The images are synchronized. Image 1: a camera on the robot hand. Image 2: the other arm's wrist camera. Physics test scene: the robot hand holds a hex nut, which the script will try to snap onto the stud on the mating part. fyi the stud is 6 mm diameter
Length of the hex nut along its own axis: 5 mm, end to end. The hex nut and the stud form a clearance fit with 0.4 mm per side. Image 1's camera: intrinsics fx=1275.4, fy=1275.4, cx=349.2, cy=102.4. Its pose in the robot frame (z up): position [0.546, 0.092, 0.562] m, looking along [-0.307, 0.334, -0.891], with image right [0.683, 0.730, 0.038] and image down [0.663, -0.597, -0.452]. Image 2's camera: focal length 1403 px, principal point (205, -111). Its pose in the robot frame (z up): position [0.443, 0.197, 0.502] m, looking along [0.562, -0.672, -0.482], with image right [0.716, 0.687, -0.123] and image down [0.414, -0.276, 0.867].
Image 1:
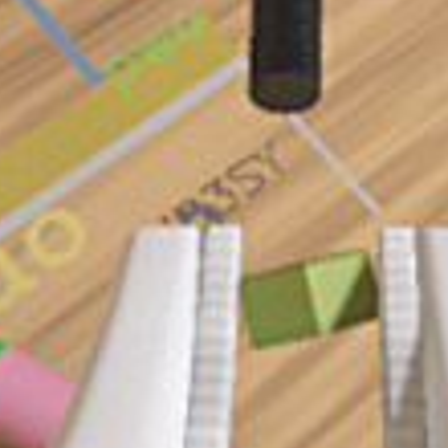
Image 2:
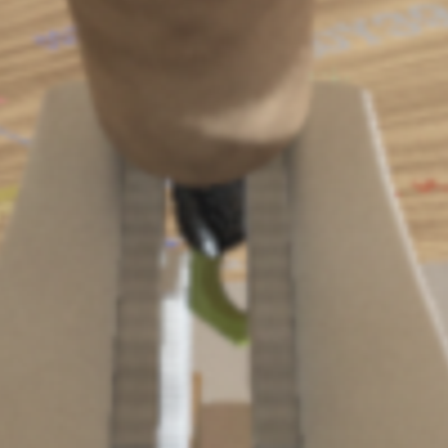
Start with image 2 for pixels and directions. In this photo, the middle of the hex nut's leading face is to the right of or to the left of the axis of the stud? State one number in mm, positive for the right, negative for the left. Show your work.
Leading end at (239, 278), stud at (215, 218)
Gap along the axis ≈ 13.9 mm
Pushed straight on, it lands at (235, 215)
Its miss has a component of 20.9 px to the right
Scale that way ≈ 13.59 px/mm
Offset = 20.9 / 13.59 = 1.5 mm
Final answer: 1.5
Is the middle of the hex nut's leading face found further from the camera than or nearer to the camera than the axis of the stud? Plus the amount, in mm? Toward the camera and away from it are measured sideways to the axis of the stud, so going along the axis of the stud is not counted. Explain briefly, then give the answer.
Image 2: leading end at (239, 278), stud at (215, 218)
Image 1: leading end at (300, 263), stud at (284, 97)
Let g be the gap along the axis, d the offset away from image 2's camera, and s the offset to the right in image 2
s ≈ 1.5 mm
In image 2 it looks 5.0 mm out along the axis: 0.36 g - 0.93 d + 0.02 s = 5.0
In image 1 it looks 12.0 mm out along the axis: 0.85 g + 0.52 d + 0.09 s = 12.0
Solving: g = 13.9 mm, d = 0.0 mm
Final answer: 0.0 mm
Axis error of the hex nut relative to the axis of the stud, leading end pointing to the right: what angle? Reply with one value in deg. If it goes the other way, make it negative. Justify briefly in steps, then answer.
Leading end at (239, 278)
10 mm back along its center line: (275, 268)
If it were straight, that would be at (242, 316)
The difference has a component of 37.3 px to the right
At about 11.36 px/mm, that's 37.3 / 11.36 = 3.3 mm
Its tail end leans asin(3.3 / 10) = 19° that way, so its leading end points to the left
Final answer: -19
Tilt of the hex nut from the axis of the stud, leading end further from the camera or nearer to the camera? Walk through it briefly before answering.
Leading end at (239, 278)
10 mm back along its center line: (275, 268)
If it were straight, that would be at (242, 316)
The difference has a component of 40.2 px further from the camera
At about 11.23 px/mm, that's 40.2 / 11.23 = 3.6 mm
Its tail end leans asin(3.6 / 10) = 21° that way, so its leading end points nearer to the camera
Final answer: Nearer
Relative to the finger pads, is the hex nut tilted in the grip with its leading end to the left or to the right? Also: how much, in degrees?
Hard to tell from this view: somewhere between 26 deg left and 24 deg right. A closer look or another angle would help.
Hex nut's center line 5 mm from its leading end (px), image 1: (316, 330)
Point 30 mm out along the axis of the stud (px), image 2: (227, 339)
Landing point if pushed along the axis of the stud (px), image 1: (303, 100)
